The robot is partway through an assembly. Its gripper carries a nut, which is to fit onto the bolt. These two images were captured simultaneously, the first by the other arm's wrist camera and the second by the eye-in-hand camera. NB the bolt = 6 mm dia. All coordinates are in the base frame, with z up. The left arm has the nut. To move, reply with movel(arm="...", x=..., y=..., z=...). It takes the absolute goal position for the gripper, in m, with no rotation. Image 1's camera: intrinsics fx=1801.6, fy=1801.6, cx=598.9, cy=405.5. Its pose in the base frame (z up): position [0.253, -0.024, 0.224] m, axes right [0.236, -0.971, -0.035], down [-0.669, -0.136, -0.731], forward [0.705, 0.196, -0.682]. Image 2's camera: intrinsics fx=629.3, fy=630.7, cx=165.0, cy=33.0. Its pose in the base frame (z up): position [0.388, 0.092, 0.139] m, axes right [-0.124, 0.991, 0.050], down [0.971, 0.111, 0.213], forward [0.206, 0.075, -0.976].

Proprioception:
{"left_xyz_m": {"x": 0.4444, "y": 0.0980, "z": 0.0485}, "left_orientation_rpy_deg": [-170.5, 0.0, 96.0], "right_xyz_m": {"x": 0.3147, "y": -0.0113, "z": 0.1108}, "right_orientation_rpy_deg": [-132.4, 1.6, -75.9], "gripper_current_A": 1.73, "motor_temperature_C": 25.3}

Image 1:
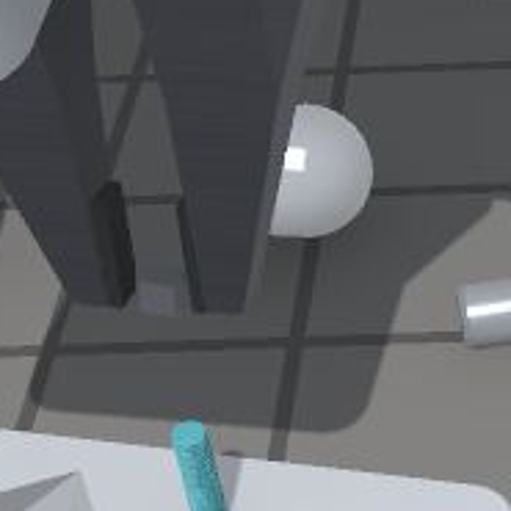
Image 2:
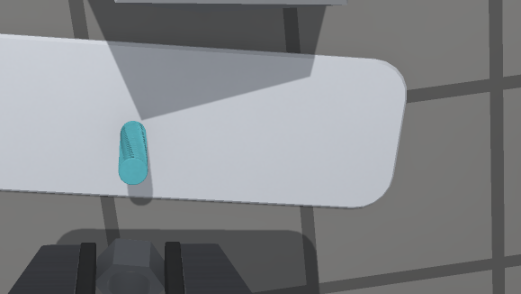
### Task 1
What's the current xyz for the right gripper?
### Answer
{"x": 0.3147, "y": -0.0113, "z": 0.1108}
